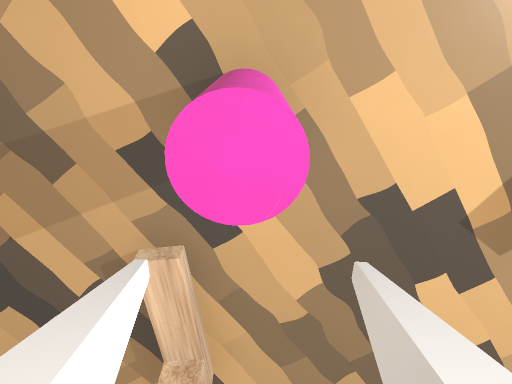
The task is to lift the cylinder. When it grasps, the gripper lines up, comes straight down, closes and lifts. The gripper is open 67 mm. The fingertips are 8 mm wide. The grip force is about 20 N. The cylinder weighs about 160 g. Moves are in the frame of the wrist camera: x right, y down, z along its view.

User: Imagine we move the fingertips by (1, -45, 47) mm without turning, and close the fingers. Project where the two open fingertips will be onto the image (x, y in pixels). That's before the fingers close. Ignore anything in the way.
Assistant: (184, 148) and (325, 150)

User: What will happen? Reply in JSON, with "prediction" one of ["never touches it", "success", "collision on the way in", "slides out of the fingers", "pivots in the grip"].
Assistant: {"prediction": "success"}
